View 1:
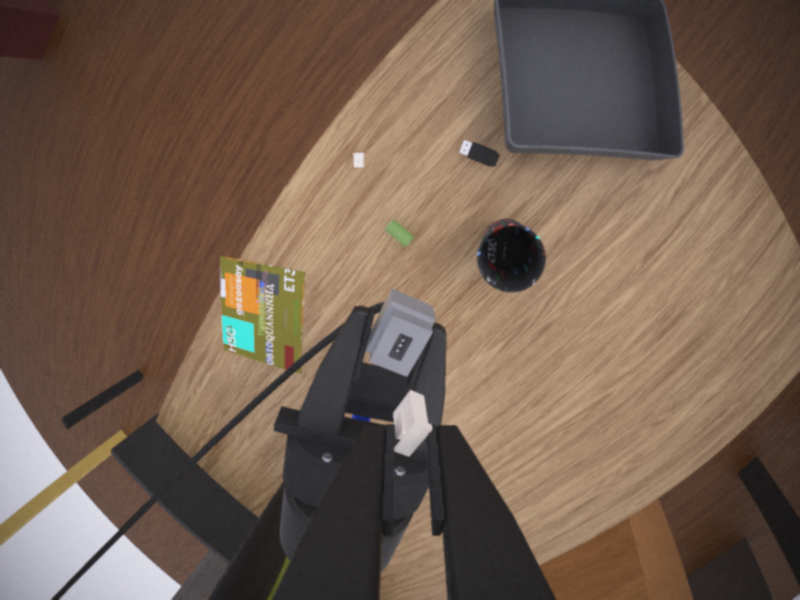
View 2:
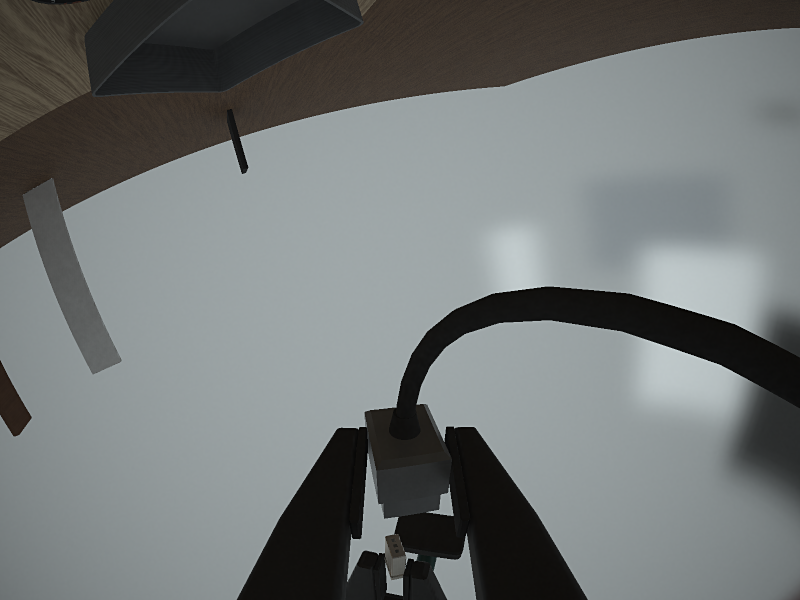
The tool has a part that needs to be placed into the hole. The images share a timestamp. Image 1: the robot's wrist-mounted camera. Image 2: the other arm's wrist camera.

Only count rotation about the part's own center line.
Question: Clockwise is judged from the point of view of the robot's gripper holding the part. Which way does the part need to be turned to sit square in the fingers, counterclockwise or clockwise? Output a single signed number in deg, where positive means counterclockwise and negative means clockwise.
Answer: 30
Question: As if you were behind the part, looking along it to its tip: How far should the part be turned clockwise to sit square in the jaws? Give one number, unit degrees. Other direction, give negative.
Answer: -30
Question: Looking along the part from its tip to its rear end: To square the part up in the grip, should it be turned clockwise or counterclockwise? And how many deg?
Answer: 30° clockwise
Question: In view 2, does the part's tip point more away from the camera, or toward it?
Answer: toward
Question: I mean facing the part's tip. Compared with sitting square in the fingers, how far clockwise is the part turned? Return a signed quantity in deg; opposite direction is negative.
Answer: -30
